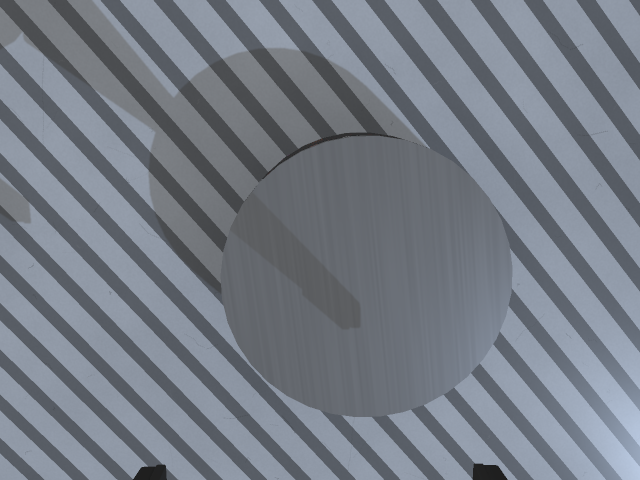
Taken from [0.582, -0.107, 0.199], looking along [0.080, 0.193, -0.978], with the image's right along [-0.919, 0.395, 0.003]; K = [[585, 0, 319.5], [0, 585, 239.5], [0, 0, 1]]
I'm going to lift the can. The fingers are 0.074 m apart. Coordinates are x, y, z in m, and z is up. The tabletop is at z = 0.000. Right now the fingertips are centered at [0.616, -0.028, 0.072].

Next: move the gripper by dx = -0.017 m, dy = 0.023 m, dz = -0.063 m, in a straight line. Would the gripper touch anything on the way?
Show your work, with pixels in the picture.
Path of the gripper's tip: [319, 477] to [389, 406]
Height above the table: 0.072 m to 0.009 m
Nothing is in the way.
Answer: No
